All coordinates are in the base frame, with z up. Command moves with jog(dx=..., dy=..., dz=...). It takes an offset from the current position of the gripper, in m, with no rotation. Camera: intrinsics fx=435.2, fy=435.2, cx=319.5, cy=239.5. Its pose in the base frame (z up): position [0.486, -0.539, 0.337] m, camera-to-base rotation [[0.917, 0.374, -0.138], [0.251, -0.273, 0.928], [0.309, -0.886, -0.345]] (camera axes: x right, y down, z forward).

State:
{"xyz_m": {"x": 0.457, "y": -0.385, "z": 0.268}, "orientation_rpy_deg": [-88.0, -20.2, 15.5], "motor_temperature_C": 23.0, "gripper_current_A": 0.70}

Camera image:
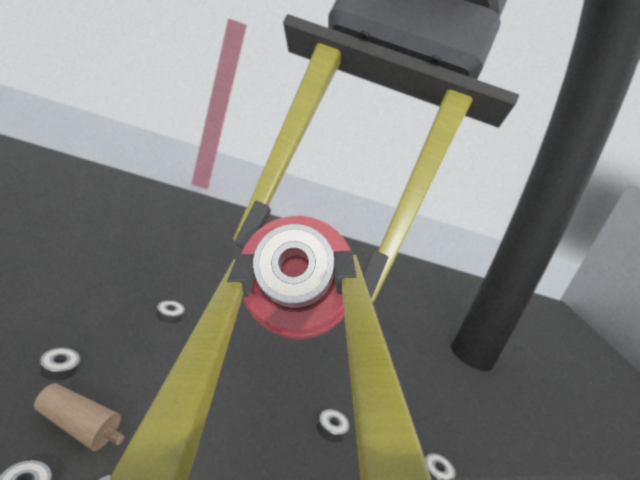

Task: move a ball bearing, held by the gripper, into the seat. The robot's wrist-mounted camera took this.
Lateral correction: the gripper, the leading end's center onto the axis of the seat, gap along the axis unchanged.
jog(dx=0.000, dy=0.000, dz=0.000)
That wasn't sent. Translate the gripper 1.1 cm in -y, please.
jog(dx=0.000, dy=-0.011, dz=0.000)
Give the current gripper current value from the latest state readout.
0.70 A
